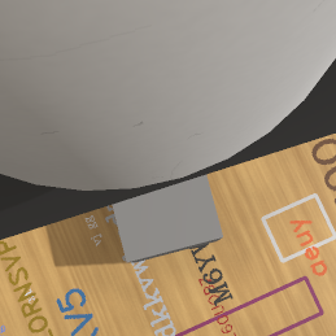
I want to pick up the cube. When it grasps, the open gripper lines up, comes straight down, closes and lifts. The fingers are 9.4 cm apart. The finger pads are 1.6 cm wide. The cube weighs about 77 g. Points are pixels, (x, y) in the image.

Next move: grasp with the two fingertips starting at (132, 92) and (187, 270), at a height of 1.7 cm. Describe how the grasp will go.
It's held firmly, and lifts cleanly.
